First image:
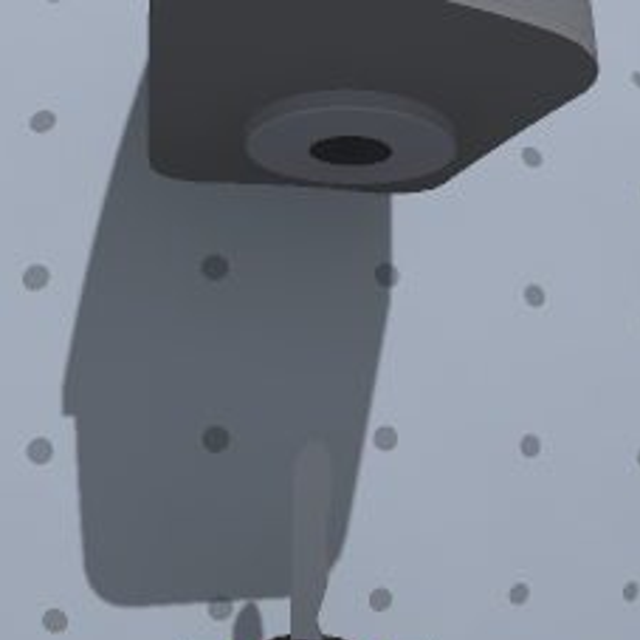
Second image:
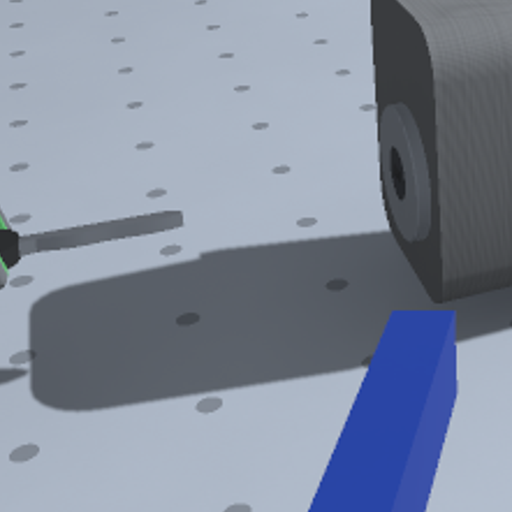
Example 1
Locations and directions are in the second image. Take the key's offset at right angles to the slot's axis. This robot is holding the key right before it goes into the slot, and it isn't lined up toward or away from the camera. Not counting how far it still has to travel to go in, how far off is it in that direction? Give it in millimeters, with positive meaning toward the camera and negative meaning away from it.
-5.0 mm
